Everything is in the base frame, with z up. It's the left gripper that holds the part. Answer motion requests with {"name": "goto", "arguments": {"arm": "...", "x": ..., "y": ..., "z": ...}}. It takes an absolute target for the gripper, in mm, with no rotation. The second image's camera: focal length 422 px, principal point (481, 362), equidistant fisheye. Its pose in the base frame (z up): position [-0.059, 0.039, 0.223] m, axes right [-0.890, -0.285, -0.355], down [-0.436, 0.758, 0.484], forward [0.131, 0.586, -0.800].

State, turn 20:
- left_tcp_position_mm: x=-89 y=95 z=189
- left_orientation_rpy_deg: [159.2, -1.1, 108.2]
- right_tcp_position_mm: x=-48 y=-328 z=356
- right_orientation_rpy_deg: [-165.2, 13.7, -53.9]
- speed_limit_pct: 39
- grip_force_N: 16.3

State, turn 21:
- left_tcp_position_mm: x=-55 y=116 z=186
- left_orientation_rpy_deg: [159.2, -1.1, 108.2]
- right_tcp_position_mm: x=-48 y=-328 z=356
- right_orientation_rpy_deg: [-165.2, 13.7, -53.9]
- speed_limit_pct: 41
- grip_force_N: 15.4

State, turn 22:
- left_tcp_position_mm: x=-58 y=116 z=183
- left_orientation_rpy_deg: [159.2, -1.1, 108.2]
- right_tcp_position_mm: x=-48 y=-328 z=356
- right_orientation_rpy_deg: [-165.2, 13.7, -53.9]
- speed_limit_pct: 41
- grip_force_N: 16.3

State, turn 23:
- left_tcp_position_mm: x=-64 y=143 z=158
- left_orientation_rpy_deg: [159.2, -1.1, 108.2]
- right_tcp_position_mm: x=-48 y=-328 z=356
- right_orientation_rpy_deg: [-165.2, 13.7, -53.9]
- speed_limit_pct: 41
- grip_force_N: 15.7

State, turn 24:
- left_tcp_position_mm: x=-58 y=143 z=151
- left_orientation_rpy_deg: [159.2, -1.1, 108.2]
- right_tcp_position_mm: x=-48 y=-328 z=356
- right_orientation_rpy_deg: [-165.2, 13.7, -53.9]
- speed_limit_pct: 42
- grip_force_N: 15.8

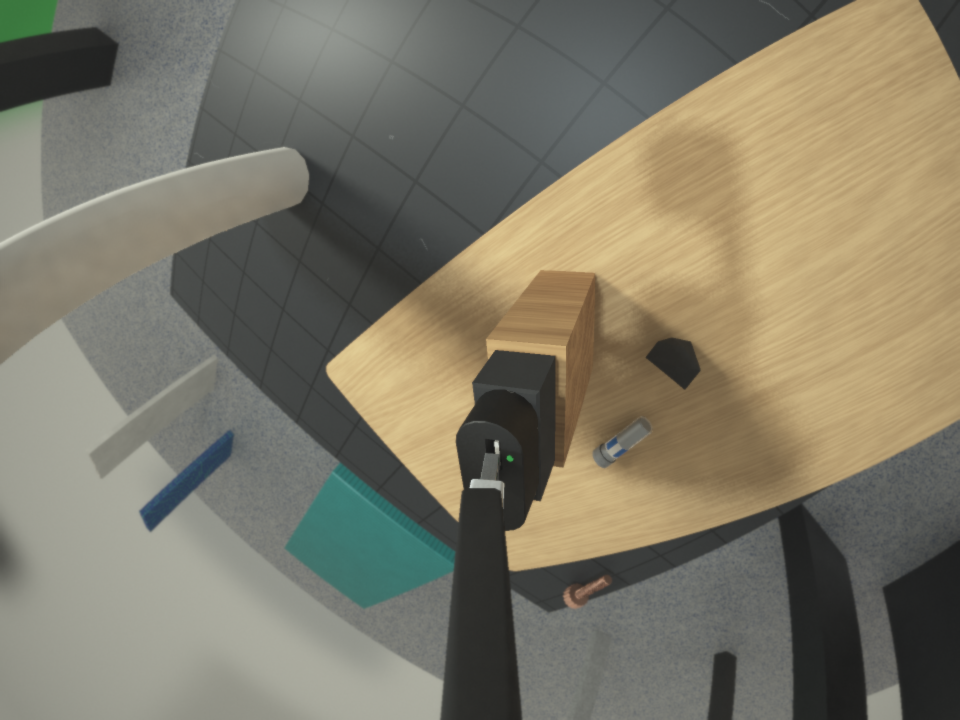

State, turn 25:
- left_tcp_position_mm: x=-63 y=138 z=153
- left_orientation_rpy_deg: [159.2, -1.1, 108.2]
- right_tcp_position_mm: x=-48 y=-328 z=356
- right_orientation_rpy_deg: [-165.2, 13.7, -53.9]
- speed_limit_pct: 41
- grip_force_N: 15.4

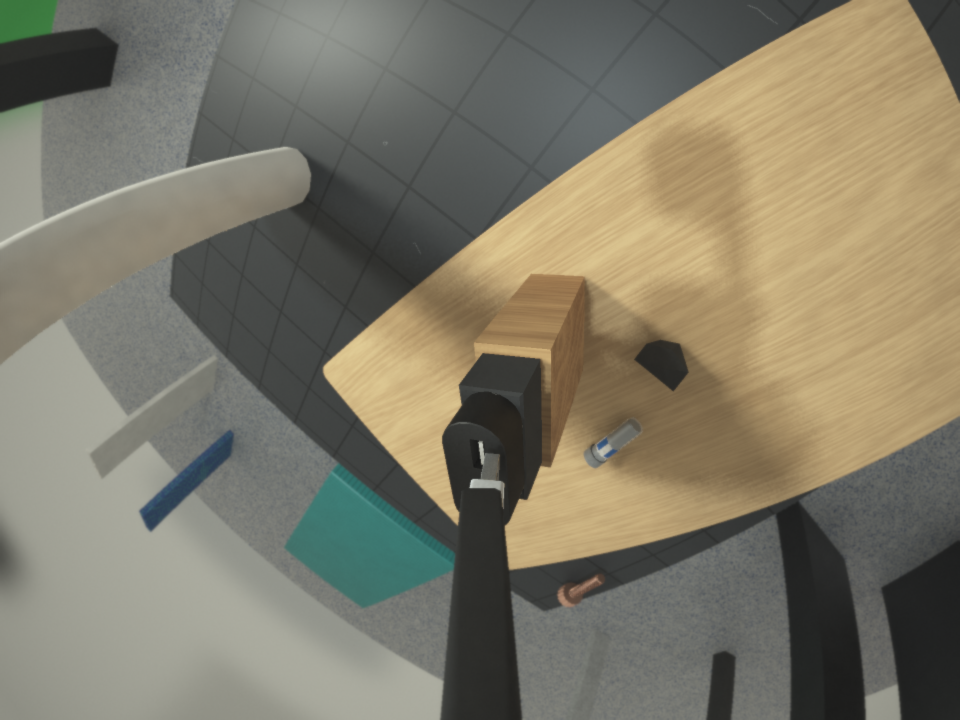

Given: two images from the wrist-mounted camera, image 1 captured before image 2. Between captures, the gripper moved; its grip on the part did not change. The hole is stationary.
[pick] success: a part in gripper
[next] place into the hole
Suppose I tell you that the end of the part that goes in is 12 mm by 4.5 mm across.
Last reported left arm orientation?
[159.2, -1.1, 108.2]

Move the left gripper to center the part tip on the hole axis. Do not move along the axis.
{"name": "goto", "arguments": {"arm": "left", "x": -57, "y": 139, "z": 153}}
